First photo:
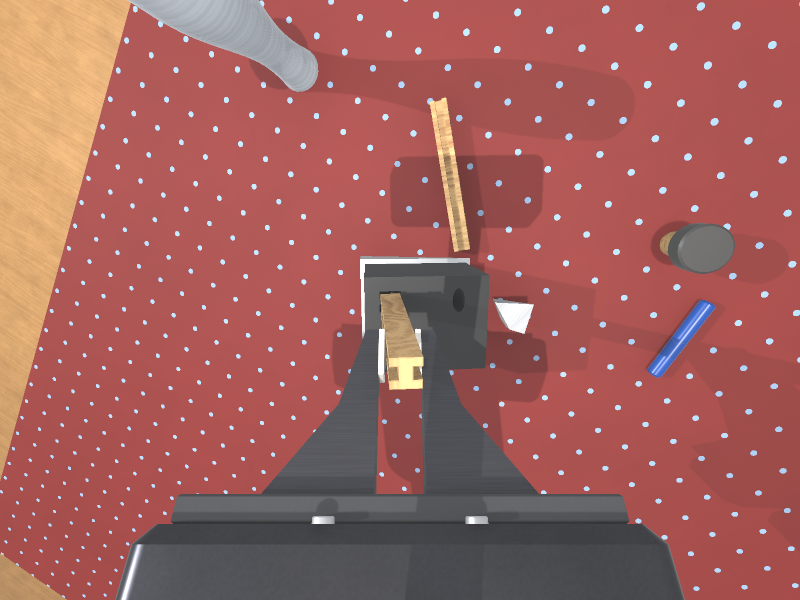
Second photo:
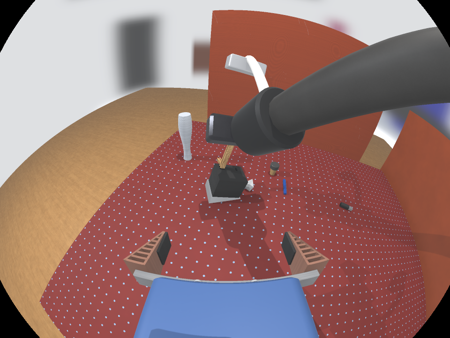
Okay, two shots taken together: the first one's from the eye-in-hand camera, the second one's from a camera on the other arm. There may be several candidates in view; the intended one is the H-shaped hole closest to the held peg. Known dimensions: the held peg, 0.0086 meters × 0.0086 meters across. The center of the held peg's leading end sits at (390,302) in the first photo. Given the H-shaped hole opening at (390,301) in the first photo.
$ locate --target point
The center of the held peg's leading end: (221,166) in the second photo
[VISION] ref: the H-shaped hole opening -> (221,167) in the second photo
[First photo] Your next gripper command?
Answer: It's lined up and straight, so slide it straight in.
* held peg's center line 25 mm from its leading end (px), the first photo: (393,317)
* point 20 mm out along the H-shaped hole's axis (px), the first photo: (393,312)
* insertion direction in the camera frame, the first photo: [-0.08, -0.22, 0.97]
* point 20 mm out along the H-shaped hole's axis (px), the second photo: (225,159)
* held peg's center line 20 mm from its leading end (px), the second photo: (225,158)
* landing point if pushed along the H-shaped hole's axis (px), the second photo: (221,167)
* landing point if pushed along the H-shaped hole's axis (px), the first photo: (390,302)
